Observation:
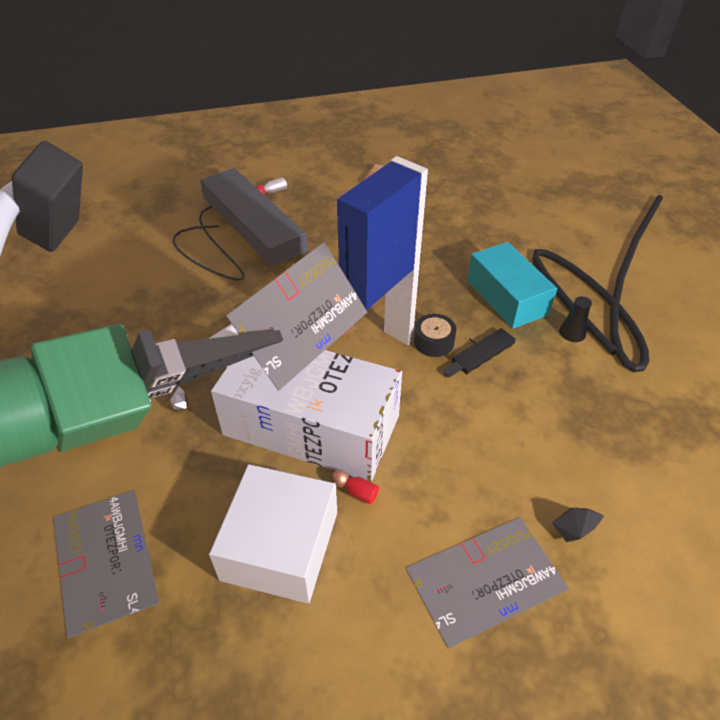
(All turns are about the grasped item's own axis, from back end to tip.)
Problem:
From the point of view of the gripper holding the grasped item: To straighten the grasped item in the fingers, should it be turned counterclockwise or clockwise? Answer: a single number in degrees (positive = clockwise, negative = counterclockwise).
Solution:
-15
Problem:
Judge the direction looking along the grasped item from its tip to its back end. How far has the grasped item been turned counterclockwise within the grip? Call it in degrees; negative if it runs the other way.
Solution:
+15
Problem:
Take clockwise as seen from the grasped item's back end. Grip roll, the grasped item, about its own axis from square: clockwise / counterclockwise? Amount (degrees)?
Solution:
15° clockwise
